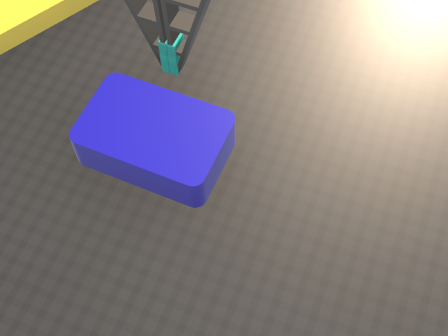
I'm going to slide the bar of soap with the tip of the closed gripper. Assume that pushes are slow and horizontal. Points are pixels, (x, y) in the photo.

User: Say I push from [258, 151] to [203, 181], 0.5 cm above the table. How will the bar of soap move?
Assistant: It slides, and turns clockwise by about 15° (seen from above).
